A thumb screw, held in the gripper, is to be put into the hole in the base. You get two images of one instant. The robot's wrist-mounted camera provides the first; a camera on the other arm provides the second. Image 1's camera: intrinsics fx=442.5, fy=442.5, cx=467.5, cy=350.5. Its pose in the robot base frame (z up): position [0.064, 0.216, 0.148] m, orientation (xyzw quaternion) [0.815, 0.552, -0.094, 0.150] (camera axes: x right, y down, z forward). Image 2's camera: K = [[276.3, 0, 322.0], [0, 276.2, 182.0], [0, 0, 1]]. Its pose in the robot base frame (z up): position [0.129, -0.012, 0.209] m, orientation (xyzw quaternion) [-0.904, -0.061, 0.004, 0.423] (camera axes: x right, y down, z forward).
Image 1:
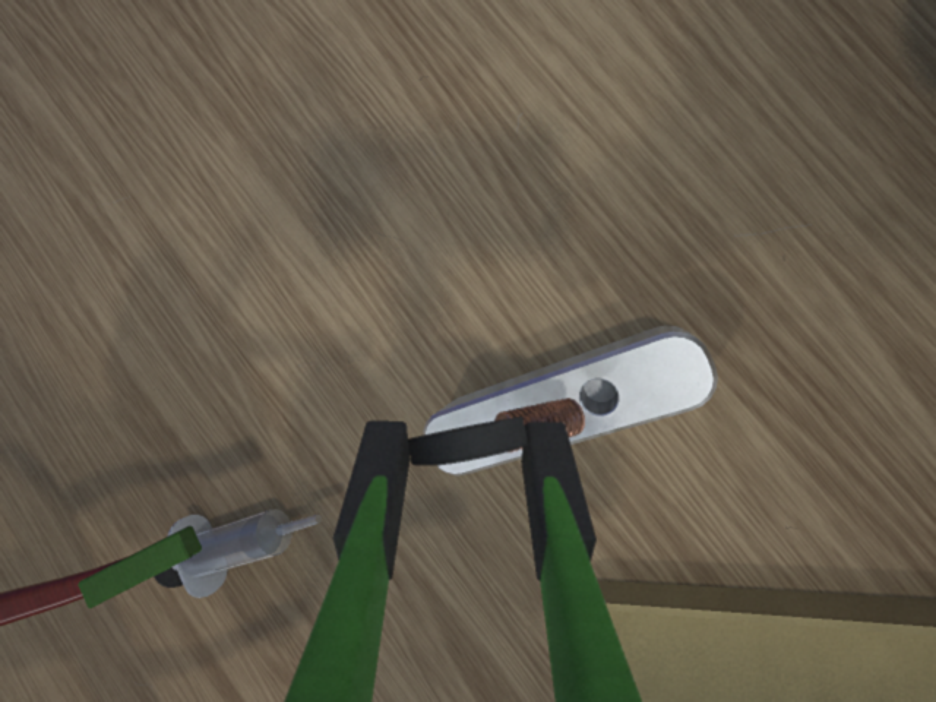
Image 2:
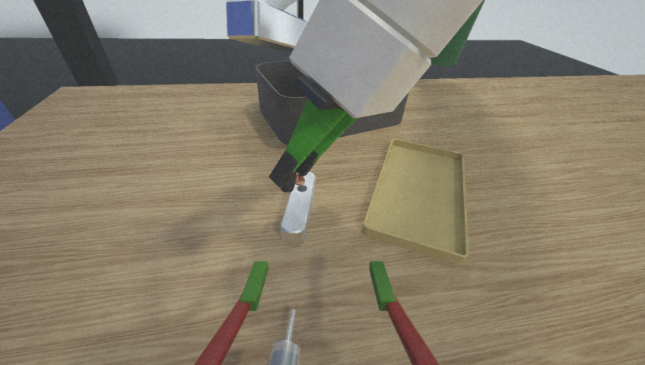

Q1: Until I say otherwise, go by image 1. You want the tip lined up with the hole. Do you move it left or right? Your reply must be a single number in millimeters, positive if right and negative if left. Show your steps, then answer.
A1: Tip at [572, 416], hole at [598, 397]
Gap along the axis ≈ 14.5 mm
Pushed straight in, it lands at [577, 402]
Its miss has a component of 21.0 px left
Scale that way ≈ 3.63 px/mm
Offset = 21.0 / 3.63 = 5.8 mm
Answer: +5.8
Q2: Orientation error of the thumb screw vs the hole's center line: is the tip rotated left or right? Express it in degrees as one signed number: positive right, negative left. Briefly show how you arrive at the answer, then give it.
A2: Tip at [572, 416]
30 mm back along its center line: [470, 440]
If it were straight, that would be at [557, 459]
The difference has a component of 95.7 px left
At about 4.71 px/mm, that's 95.7 / 4.71 = 20.3 mm
Its back end leans asin(20.3 / 30) = 43° that way, so its tip points right
Answer: +43
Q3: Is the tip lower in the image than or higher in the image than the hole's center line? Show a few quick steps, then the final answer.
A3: Tip at [572, 416], hole at [598, 397]
Gap along the axis ≈ 14.5 mm
Pushed straight in, it lands at [577, 402]
Its miss has a component of 6.7 px down in the image
Scale that way ≈ 3.41 px/mm
Offset = 6.7 / 3.41 = 2.0 mm
Answer: Lower
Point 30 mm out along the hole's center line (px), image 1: [593, 429]
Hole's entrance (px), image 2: [302, 188]
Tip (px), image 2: [300, 181]
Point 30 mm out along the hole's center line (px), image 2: [302, 164]
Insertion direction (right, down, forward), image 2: [-0.04, 0.77, 0.64]
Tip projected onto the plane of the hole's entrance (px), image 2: [300, 192]
